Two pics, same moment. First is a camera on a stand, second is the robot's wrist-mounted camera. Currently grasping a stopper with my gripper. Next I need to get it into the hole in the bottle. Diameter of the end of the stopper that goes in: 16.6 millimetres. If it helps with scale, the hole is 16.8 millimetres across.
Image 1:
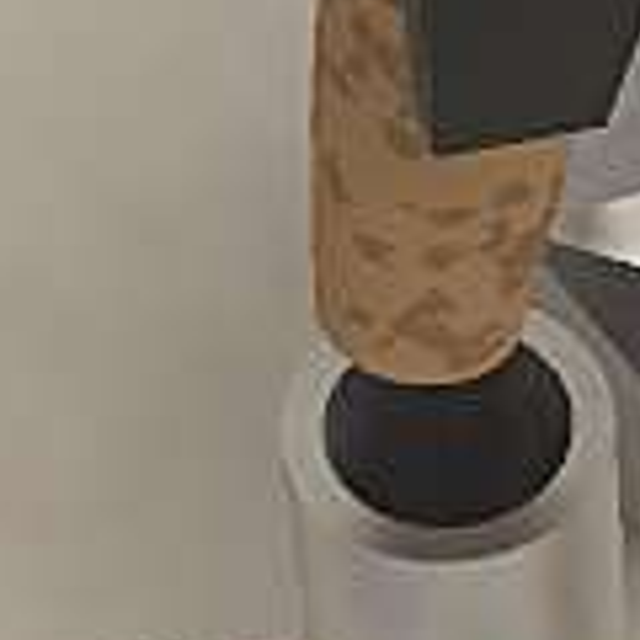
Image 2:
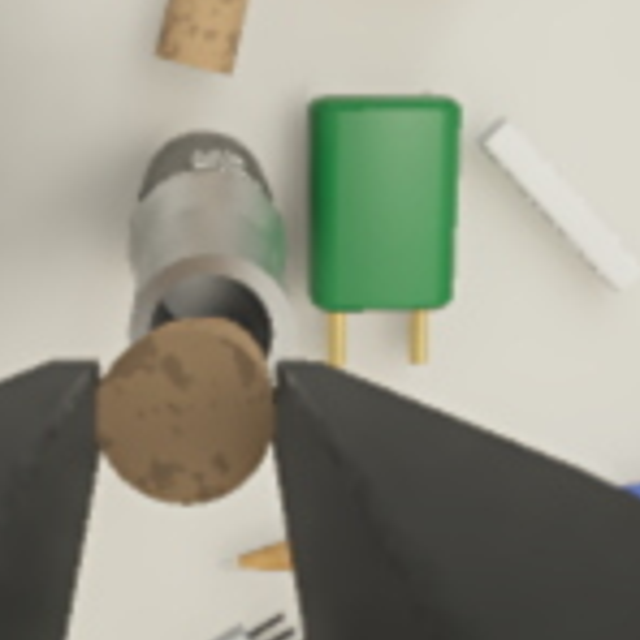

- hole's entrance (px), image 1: [448, 425]
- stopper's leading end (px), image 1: [419, 309]
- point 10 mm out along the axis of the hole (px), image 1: [439, 334]
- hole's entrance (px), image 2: [211, 334]
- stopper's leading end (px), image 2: [208, 371]
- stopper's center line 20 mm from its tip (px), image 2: [195, 396]
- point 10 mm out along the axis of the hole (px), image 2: [212, 356]
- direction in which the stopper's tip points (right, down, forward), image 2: [0.07, -0.11, 0.99]
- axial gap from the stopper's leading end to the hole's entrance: 12.6 mm
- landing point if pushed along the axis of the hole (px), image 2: [207, 342]
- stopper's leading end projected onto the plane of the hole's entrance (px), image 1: [430, 423]
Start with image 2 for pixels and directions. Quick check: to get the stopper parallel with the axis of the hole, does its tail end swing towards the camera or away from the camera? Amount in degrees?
10° away
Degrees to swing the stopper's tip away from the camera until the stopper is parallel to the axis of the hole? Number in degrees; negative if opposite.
-10
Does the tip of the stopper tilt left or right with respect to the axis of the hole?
right
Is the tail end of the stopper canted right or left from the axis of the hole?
left
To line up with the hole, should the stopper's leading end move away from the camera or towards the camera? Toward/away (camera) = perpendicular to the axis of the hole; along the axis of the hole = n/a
towards
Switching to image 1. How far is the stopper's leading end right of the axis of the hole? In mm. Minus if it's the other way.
-1.2
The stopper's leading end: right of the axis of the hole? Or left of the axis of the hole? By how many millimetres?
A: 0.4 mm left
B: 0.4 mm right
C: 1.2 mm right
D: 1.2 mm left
D
